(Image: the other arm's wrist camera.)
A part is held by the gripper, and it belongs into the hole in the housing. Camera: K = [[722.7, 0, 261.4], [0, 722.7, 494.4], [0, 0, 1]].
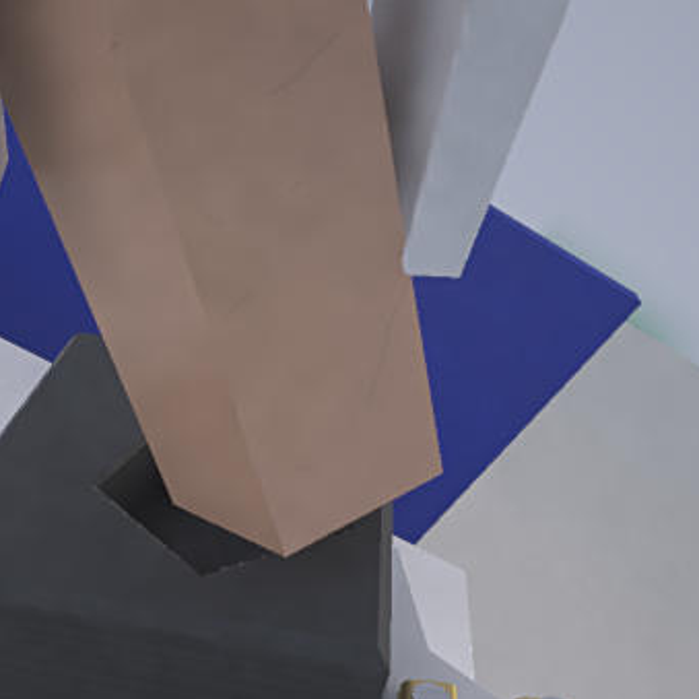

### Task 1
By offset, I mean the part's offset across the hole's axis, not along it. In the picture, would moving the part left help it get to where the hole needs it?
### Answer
Yes
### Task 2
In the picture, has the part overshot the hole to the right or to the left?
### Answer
It has overshot to the right.
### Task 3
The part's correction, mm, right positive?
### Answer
-8.6 mm
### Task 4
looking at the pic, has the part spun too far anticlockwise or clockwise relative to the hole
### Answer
clockwise
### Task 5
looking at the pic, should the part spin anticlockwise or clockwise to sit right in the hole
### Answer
anticlockwise
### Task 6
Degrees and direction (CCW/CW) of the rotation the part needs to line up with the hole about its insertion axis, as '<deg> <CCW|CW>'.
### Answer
2 CCW
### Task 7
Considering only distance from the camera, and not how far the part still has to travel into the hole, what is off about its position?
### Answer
It is too close to the camera
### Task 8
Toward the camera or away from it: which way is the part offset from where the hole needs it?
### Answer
Toward
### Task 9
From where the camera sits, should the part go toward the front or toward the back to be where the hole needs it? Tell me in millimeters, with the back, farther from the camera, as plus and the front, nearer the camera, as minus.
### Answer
+4.3 mm
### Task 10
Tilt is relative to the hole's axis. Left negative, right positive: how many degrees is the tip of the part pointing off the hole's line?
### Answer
22°
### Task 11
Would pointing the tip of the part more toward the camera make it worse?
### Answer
Yes
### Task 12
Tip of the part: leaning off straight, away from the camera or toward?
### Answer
Toward
